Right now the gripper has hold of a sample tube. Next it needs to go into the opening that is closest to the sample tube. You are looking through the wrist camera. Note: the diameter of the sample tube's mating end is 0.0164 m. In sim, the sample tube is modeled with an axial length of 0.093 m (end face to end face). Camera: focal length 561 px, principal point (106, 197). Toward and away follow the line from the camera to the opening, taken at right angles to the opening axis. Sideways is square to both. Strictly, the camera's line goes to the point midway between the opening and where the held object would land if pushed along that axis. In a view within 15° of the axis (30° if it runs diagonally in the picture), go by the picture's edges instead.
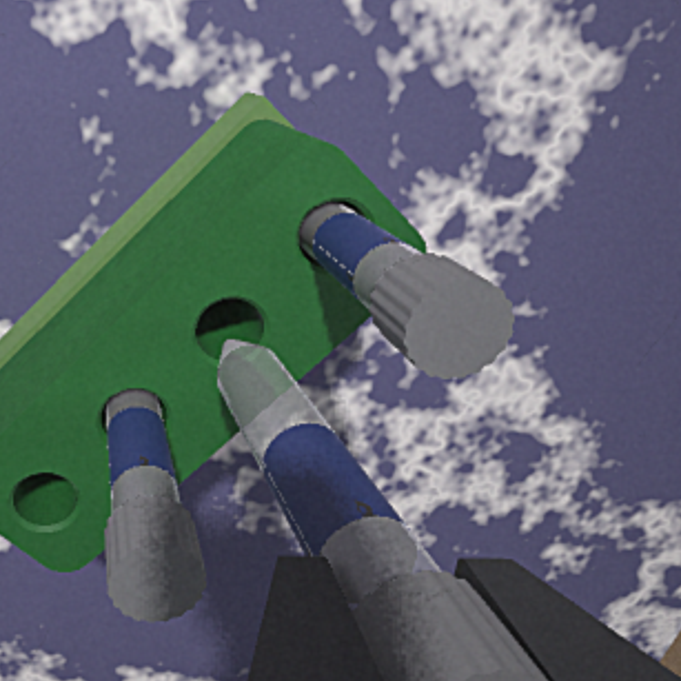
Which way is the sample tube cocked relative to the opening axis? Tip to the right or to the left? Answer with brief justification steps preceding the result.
Tip at (230, 345)
50 mm back along its center line: (312, 474)
If it were straight, that would be at (297, 482)
The difference has a component of 16.5 px to the right
At about 5.32 px/mm, that's 16.5 / 5.32 = 3.1 mm
Its rear end leans asin(3.1 / 50) = 4° that way, so its tip points to the left
So: left
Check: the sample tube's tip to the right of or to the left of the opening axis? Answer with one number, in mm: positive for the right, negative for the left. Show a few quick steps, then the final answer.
Tip at (230, 345), opening at (231, 332)
Gap along the axis ≈ 4.3 mm
Pushed straight in, it lands at (226, 338)
Its miss has a component of 6.4 px to the left
Scale that way ≈ 3.56 px/mm
Offset = 6.4 / 3.56 = 1.8 mm
So: -1.8
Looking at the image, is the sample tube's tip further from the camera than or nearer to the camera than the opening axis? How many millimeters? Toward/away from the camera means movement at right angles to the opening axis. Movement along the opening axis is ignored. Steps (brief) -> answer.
Tip at (230, 345), opening at (231, 332)
Gap along the axis ≈ 4.3 mm
Pushed straight in, it lands at (226, 338)
Its miss has a component of 3.1 px further from the camera
Scale that way ≈ 3.15 px/mm
Offset = 3.1 / 3.15 = 1.0 mm
So: 1.0 mm further
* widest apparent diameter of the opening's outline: 70 px
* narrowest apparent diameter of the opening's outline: 61 px
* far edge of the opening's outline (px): (244, 359)
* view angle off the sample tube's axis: 33°
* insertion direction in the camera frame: [-0.04, -0.26, 0.96]
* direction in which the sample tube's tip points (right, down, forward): [-0.10, -0.23, 0.97]
